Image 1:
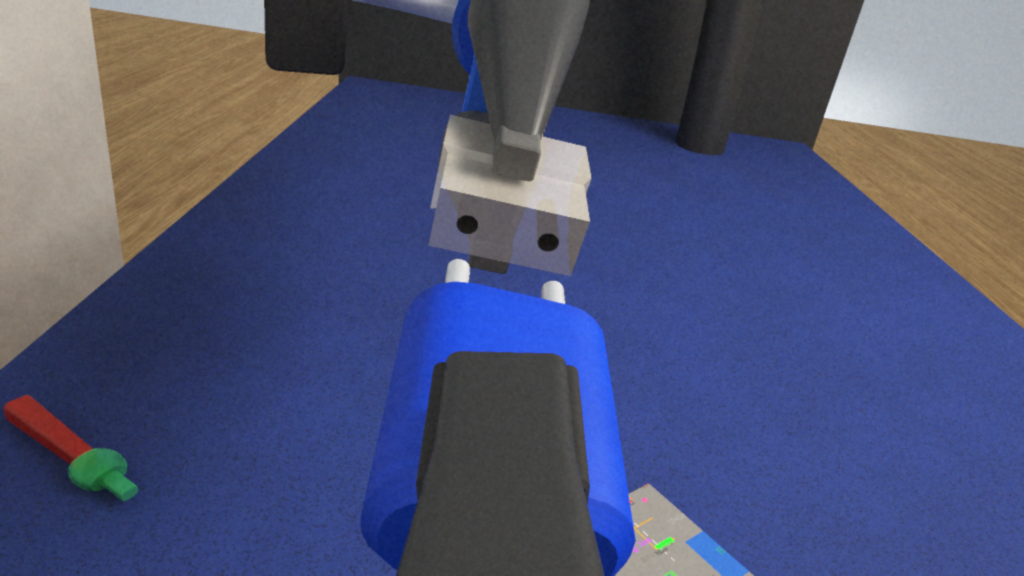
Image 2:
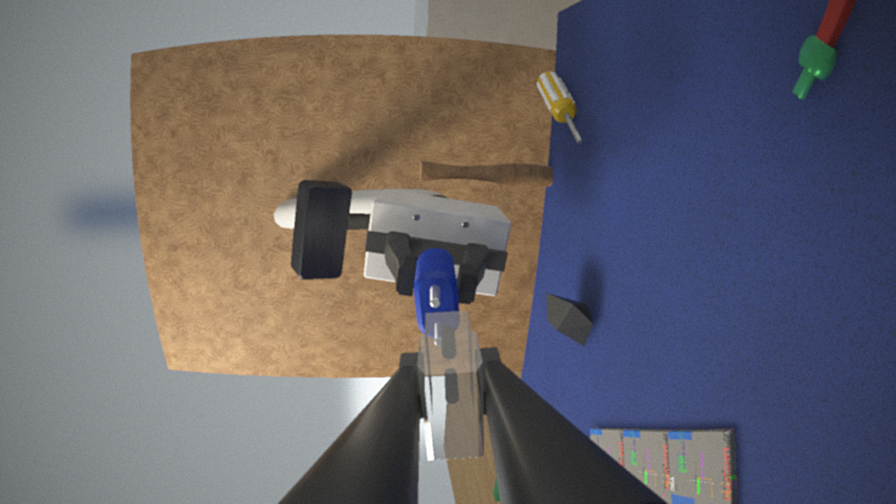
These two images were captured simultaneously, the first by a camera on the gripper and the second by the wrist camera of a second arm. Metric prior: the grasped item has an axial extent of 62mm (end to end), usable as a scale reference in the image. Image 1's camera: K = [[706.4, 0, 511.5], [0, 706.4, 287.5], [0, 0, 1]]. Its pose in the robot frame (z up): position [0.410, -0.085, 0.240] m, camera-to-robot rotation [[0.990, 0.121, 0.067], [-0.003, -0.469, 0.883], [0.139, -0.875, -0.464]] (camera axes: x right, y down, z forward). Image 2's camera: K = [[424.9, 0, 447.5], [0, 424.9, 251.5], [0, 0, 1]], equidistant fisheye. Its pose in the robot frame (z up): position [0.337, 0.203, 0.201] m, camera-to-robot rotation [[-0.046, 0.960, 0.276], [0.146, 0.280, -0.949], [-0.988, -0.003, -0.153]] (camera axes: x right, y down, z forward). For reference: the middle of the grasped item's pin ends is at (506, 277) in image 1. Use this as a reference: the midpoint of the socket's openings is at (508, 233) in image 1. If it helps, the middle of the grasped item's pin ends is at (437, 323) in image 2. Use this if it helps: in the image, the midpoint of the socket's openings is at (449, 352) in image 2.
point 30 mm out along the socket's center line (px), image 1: (505, 312)
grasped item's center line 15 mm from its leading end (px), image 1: (504, 324)
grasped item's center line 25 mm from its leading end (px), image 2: (437, 301)
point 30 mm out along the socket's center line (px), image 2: (447, 319)
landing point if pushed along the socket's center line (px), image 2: (437, 350)
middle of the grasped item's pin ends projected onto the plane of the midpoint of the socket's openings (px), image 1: (508, 216)

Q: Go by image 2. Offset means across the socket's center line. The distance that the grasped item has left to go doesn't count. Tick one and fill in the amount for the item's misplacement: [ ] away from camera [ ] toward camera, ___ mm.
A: Toward camera, 1 mm

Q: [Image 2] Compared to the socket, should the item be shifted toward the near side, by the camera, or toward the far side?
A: Toward the far side, 1 mm.

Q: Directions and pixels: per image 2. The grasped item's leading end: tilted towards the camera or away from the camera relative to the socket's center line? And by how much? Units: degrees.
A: 0°

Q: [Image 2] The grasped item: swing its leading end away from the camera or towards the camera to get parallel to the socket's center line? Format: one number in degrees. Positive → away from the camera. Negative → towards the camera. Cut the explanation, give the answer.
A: 0

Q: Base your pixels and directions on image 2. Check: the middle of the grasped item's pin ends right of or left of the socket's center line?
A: left

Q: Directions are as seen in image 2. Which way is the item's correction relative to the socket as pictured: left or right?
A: Right

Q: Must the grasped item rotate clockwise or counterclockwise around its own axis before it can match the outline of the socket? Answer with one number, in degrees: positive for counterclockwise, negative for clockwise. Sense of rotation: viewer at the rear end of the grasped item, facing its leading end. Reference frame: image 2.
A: 1

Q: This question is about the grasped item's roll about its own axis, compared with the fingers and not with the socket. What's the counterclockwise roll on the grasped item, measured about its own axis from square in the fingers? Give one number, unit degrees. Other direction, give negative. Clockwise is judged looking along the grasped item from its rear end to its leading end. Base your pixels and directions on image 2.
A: -14

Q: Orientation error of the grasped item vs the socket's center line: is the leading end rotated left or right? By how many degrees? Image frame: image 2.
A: 0°
